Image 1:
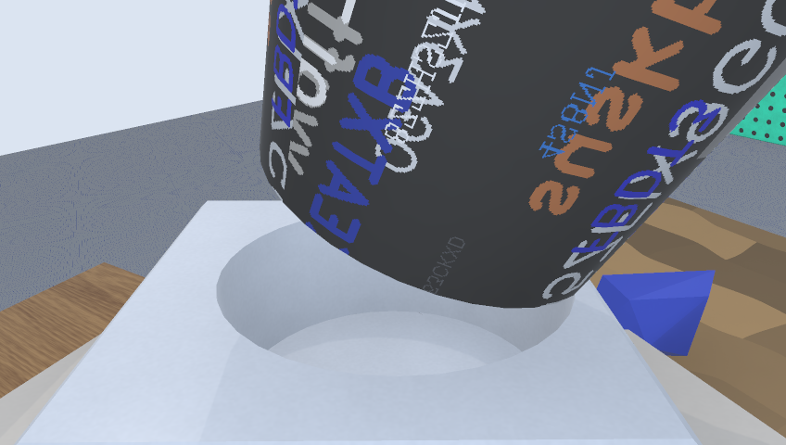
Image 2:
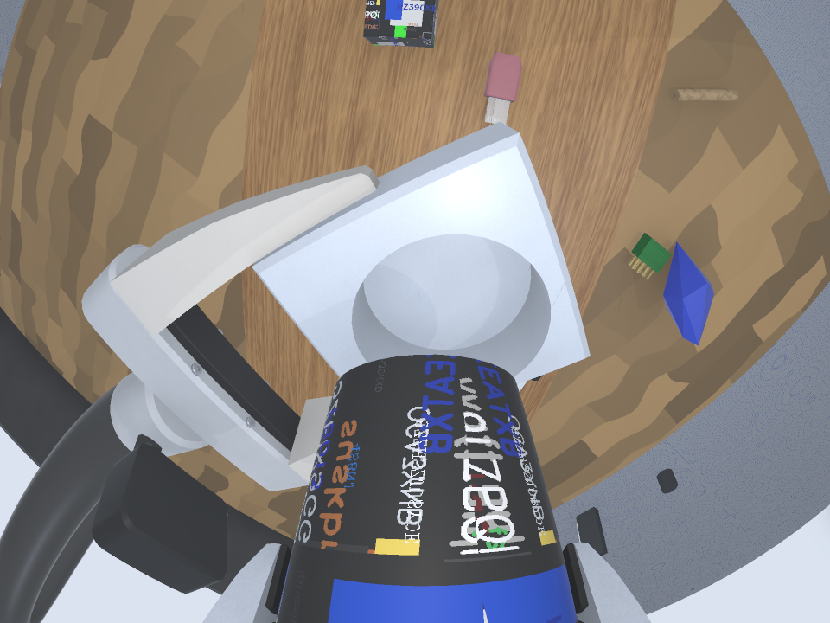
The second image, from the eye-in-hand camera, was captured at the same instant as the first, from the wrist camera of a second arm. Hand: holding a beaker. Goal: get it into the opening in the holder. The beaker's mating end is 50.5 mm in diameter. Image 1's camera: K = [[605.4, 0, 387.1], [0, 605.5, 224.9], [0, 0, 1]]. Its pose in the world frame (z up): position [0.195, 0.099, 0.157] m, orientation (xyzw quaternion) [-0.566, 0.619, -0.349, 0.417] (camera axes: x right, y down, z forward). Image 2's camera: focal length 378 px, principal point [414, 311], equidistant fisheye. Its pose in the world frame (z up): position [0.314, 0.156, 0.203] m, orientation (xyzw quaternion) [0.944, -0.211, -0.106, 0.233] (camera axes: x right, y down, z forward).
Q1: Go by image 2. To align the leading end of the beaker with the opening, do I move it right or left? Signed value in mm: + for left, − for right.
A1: -8.6
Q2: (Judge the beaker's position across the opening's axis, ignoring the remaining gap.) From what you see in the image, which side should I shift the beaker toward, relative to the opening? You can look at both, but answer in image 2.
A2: The right
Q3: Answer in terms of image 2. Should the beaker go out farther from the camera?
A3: No
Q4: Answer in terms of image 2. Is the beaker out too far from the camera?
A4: Yes
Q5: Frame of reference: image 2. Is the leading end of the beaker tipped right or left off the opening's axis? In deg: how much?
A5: 1.0 deg right
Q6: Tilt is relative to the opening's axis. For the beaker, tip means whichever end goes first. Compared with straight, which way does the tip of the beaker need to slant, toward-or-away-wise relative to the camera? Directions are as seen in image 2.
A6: Away from the camera
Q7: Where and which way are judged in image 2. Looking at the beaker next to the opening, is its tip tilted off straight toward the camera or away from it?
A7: Its tip is tilted off toward the camera.
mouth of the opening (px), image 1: [395, 270]
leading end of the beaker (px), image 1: [430, 189]
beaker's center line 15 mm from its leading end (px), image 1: [471, 97]
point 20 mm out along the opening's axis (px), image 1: [395, 160]
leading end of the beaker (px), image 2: [426, 396]
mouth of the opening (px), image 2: [452, 328]
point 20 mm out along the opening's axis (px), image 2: [457, 374]
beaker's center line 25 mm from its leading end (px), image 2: [426, 485]
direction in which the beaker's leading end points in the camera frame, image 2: [0.01, -0.83, 0.56]
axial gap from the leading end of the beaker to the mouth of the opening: 18.9 mm
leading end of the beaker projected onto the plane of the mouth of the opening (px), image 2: [426, 352]
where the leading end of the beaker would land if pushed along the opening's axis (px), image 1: [427, 302]
